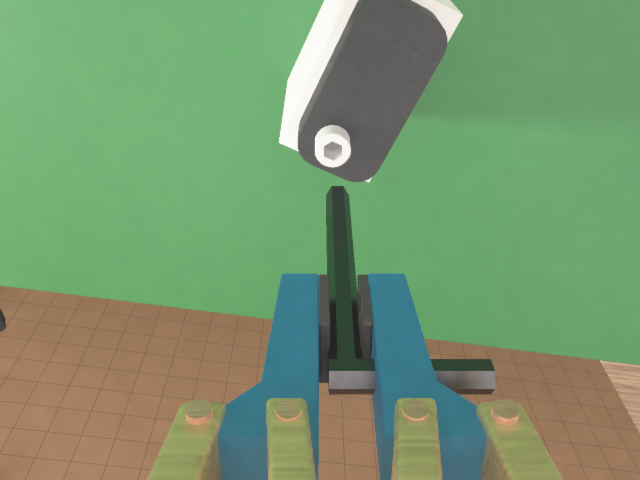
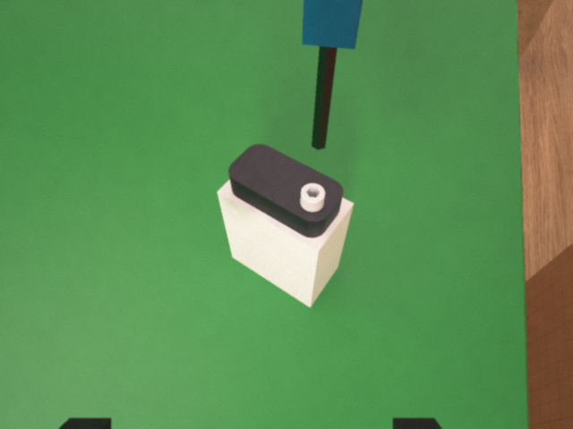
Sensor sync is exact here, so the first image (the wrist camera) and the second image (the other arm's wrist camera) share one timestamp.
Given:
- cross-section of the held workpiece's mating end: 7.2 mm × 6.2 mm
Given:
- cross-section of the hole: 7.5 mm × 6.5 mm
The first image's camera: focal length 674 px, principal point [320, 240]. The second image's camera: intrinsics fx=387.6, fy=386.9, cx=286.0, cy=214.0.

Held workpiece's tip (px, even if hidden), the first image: [337, 194]
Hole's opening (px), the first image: [332, 151]
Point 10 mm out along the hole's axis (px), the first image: [333, 162]
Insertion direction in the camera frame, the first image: [0.00, -0.50, 0.87]
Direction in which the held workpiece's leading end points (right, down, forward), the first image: [0.00, -0.50, 0.87]
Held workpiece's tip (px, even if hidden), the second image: [318, 145]
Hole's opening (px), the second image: [313, 192]
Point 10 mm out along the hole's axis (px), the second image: [314, 180]
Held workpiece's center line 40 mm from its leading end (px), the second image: [326, 67]
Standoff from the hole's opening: 34 mm
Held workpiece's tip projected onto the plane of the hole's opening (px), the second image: [314, 191]
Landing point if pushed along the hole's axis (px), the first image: [335, 152]

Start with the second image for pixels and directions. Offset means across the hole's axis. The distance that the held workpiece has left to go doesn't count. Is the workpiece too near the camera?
No

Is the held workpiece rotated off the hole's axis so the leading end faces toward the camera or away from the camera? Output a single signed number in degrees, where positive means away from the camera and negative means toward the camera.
0

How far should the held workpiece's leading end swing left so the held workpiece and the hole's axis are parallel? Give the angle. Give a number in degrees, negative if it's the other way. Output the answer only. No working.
0

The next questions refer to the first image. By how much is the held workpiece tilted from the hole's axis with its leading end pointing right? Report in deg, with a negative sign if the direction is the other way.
0
